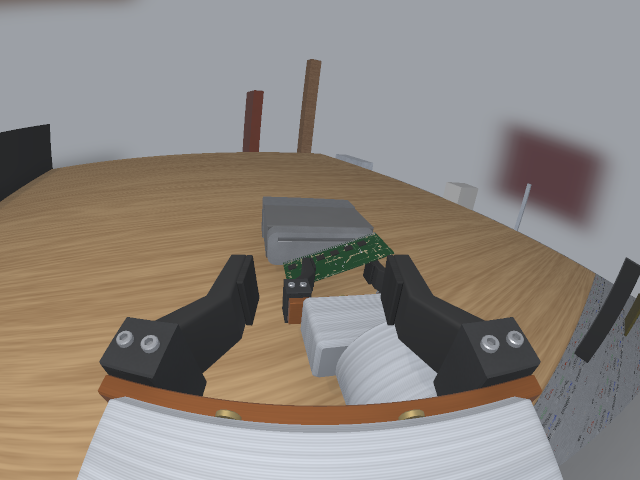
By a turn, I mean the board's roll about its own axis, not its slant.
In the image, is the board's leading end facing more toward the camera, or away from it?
away

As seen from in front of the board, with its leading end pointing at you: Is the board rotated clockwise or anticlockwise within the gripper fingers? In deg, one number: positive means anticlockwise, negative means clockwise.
-21

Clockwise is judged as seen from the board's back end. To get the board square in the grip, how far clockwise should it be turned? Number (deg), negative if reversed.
21

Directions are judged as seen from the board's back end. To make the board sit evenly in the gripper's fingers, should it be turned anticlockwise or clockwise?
clockwise

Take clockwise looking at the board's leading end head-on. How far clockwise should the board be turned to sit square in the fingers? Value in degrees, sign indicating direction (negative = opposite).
-21
